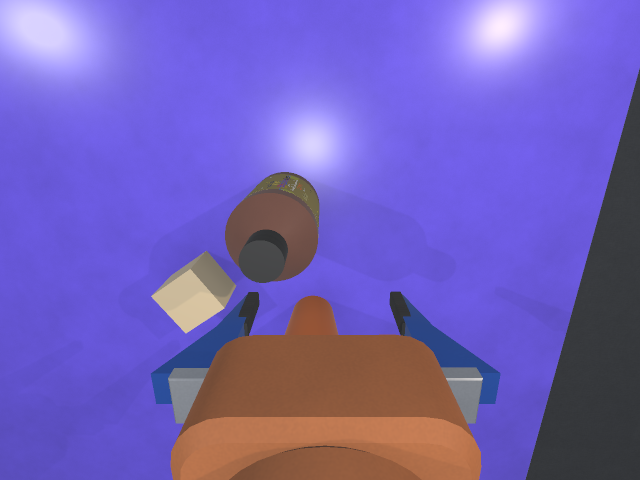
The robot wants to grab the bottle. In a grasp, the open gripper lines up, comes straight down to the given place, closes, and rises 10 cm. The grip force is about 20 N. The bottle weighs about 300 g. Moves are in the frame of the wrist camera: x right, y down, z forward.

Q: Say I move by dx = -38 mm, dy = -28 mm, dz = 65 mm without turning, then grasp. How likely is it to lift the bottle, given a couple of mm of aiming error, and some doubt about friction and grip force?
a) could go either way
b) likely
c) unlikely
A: b

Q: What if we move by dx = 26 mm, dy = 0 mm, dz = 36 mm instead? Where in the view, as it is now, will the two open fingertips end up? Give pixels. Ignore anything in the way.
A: (312, 288) and (421, 288)

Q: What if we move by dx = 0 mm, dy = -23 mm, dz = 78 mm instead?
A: (277, 248) and (368, 248)

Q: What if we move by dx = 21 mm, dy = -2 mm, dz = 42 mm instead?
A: (305, 284) and (411, 284)

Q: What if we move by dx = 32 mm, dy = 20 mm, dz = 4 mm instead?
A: (324, 337) and (452, 337)

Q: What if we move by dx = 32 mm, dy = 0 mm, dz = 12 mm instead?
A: (324, 294) and (447, 294)

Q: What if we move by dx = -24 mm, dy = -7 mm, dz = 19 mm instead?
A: (220, 279) and (337, 279)

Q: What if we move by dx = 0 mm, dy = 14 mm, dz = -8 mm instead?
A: (256, 330) and (393, 329)

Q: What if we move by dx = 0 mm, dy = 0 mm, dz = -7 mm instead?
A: (256, 300) and (392, 300)
